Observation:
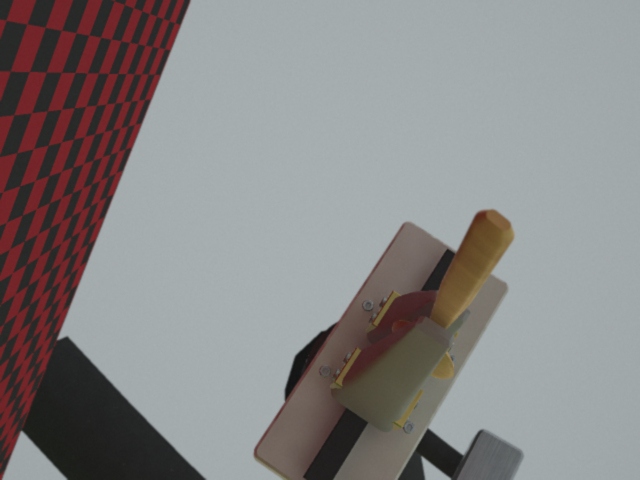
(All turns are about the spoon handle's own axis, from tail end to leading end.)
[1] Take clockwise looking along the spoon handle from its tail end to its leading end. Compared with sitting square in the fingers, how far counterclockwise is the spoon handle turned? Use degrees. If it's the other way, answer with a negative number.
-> 9
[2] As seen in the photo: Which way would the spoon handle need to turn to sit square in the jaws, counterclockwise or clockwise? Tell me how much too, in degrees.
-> 9° counterclockwise
